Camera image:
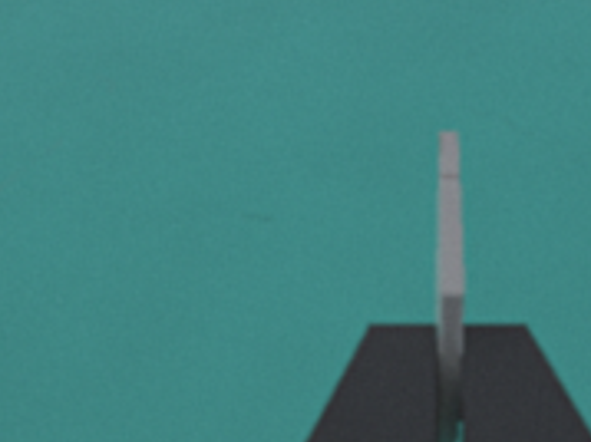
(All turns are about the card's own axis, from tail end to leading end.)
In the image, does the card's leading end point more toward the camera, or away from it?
Away
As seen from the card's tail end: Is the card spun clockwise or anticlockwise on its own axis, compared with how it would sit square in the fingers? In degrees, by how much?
Clockwise, 1.9°
